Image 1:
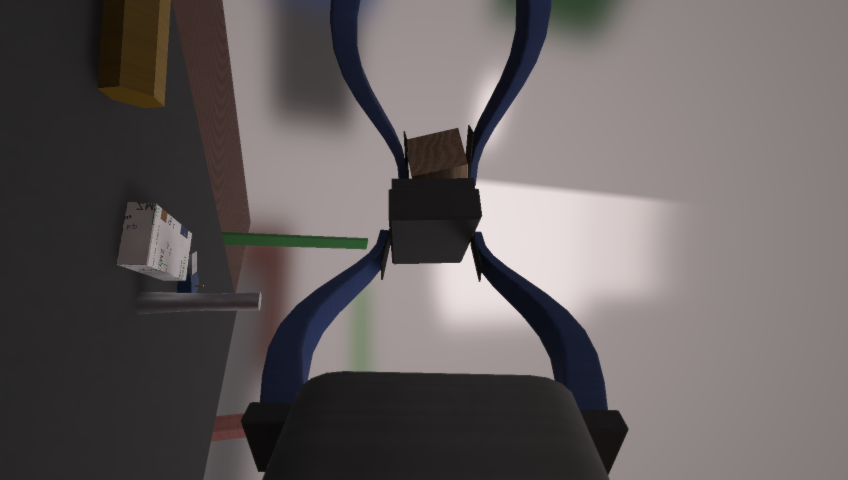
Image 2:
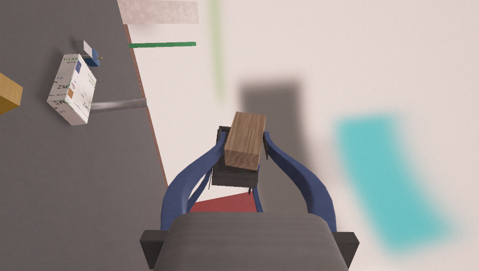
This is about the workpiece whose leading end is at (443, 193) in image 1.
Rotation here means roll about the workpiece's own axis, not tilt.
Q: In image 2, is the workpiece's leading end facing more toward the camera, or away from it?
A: Away
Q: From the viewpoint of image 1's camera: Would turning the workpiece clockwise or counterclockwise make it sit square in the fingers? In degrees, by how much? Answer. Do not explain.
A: 11 degrees clockwise
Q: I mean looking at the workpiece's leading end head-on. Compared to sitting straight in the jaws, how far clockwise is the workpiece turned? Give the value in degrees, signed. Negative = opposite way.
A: -11
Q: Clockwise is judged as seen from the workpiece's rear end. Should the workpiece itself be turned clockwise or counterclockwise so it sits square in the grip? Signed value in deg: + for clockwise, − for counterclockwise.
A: -11
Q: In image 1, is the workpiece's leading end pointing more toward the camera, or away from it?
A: Toward
